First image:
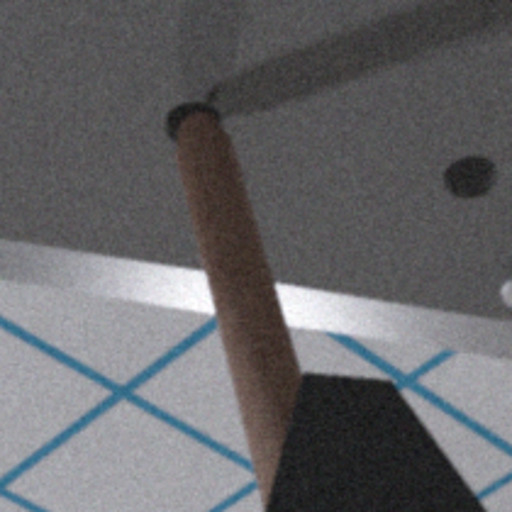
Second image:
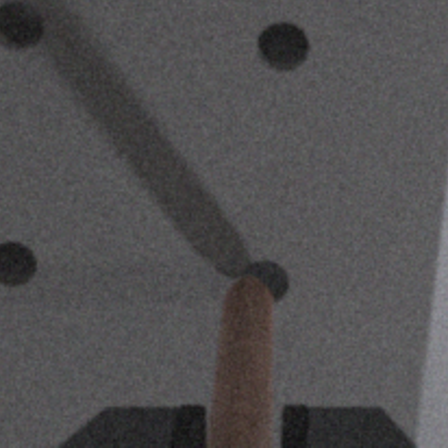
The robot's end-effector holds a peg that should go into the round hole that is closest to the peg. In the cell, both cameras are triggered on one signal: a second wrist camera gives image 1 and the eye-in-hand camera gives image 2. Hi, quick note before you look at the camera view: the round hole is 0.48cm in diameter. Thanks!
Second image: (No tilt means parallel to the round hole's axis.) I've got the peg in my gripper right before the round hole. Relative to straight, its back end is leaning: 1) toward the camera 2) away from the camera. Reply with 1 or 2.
1

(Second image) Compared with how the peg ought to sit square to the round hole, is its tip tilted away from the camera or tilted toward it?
Away from the camera

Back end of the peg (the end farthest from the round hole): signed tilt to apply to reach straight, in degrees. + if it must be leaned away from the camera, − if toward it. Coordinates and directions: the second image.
13°

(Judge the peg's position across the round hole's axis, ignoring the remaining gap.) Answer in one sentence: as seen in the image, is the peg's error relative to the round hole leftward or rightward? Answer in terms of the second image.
Its error is leftward.

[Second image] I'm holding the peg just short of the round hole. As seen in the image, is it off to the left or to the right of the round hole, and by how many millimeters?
To the left, 1.4 mm

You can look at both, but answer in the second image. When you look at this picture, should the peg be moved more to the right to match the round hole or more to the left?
right
